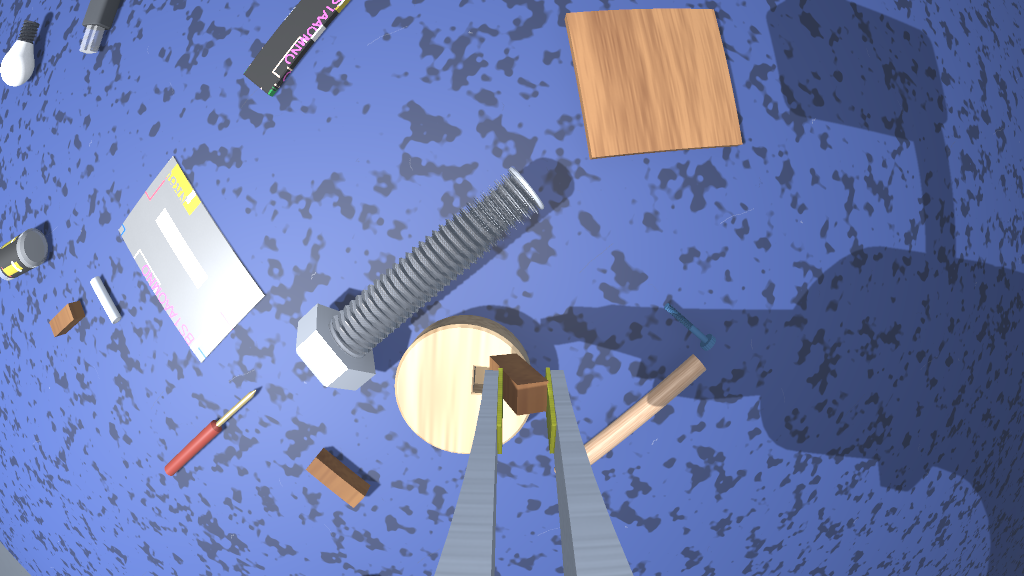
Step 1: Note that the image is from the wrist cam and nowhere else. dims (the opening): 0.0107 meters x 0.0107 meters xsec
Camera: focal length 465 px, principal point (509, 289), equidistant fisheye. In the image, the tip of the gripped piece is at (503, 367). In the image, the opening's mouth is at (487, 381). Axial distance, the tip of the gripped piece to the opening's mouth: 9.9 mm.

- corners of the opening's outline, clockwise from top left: (474, 366), (502, 369), (500, 395), (472, 393)
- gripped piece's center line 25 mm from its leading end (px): (528, 394)
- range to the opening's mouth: 17.6 cm
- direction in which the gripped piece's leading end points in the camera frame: [-0.32, -0.17, 0.93]
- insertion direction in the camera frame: [0.00, -0.15, 0.99]
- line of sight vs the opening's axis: 20.0°
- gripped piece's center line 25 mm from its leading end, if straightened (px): (501, 393)
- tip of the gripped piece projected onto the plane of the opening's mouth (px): (503, 359)
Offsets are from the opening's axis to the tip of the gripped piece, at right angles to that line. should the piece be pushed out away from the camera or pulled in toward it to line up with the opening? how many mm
pushed out away from the camera, 9.1 mm
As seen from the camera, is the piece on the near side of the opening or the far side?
near
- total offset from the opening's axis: 10.4 mm
